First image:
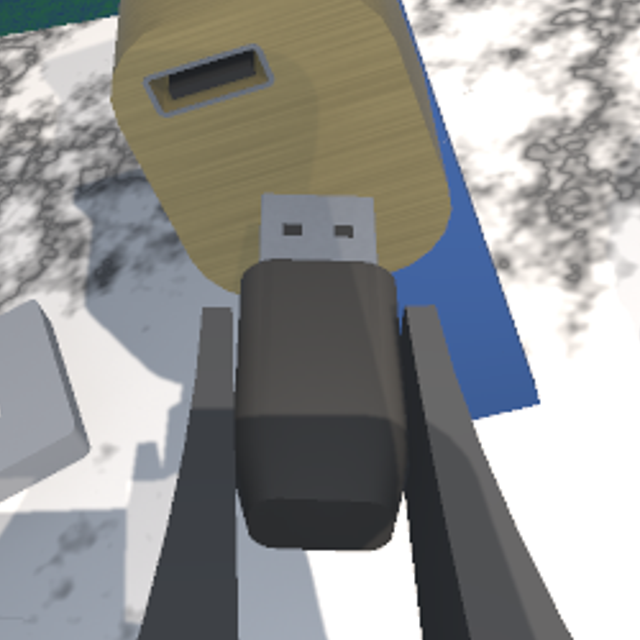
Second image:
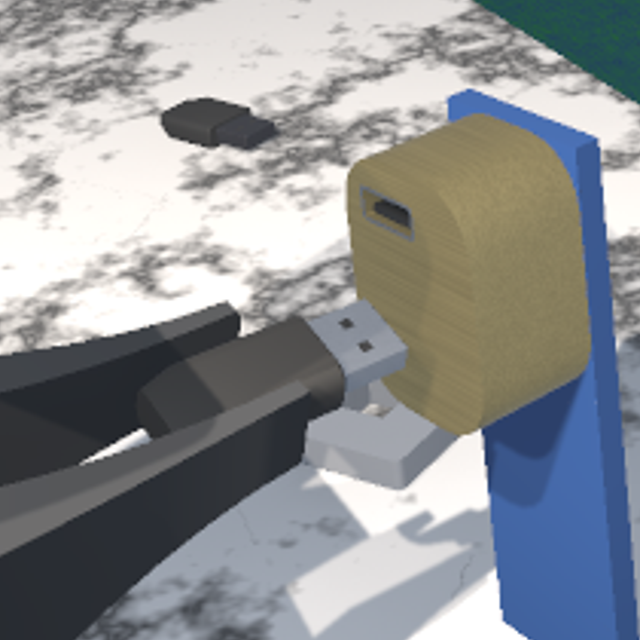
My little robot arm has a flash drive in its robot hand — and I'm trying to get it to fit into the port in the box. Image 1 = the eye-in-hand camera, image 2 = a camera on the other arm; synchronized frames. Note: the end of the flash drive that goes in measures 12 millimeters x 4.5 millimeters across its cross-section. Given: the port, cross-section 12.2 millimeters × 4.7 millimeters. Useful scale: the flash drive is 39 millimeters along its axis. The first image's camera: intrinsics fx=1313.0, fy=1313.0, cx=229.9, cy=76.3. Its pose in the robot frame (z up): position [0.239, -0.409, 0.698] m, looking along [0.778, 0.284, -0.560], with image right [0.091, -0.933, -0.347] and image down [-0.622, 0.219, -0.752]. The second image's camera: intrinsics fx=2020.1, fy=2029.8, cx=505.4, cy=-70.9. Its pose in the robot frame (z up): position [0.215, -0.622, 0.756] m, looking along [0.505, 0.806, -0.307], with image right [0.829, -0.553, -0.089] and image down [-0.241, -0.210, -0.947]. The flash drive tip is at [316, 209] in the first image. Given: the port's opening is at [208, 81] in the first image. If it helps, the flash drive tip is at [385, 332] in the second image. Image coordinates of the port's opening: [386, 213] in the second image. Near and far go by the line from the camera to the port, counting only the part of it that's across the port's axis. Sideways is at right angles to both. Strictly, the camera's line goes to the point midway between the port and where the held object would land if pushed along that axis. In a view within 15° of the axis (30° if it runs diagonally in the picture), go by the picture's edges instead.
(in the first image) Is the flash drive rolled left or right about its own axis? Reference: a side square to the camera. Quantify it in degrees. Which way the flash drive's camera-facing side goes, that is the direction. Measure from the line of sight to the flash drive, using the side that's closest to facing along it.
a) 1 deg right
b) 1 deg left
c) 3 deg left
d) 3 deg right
d
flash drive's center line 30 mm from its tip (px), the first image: [319, 435]
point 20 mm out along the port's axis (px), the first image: [208, 206]
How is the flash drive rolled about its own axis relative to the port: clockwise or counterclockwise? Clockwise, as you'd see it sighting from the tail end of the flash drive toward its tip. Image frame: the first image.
clockwise
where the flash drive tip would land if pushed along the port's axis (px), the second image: [423, 314]
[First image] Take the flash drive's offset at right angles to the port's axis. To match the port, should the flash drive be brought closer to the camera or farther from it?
Closer
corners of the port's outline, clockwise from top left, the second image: [362, 188], [408, 210], [412, 238], [365, 215]
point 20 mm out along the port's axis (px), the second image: [280, 259]
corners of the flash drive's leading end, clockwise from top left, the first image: [261, 192], [373, 195], [370, 226], [261, 222]
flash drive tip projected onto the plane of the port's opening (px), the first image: [312, 165]
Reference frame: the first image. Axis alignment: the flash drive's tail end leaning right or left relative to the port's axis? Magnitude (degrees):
left, 3 deg
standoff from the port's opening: 7 mm
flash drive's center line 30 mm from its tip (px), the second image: [214, 405]
